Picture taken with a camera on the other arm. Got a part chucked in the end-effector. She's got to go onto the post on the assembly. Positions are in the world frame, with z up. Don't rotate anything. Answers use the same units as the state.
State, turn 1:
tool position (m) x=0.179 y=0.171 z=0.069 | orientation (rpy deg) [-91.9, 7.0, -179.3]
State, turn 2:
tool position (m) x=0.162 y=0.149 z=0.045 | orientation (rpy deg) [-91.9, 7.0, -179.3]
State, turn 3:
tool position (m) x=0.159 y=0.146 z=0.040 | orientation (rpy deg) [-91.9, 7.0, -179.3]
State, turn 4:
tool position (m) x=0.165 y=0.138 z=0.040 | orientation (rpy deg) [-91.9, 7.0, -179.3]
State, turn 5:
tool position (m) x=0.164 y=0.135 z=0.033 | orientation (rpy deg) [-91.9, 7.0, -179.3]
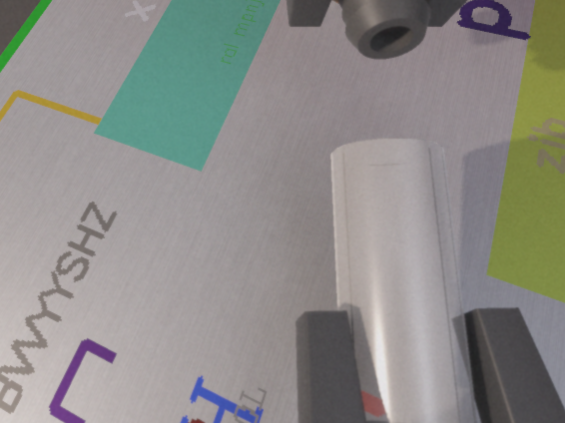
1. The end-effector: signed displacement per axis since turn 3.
x=0.005 y=-0.011 z=-0.007
